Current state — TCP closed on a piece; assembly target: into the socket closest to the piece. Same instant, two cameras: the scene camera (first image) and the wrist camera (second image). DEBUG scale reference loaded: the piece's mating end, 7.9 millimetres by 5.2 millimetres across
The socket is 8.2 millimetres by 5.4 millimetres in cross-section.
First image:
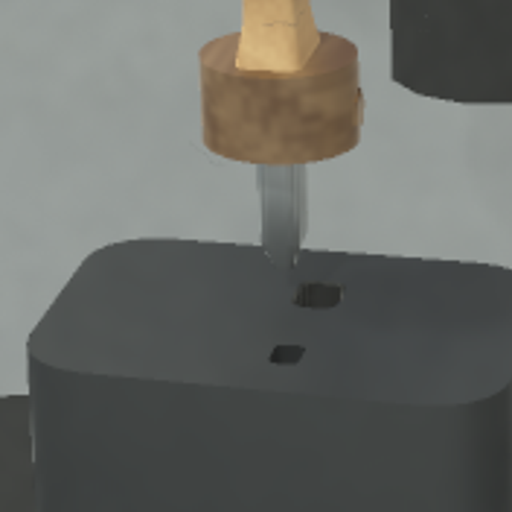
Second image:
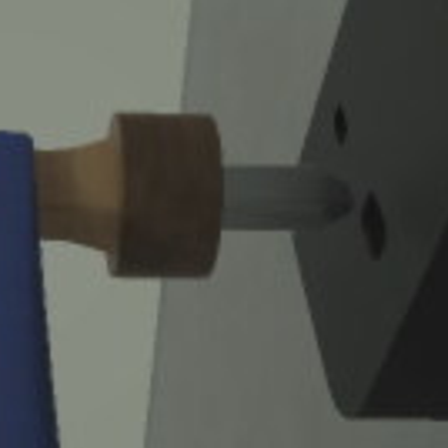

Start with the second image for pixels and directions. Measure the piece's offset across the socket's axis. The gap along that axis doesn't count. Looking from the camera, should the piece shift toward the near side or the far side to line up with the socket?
Far side
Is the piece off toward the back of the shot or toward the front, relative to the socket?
Toward the front
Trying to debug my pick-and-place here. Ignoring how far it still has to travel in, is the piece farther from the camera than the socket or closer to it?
Closer
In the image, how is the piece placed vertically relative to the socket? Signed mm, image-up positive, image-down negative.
+3.3 mm
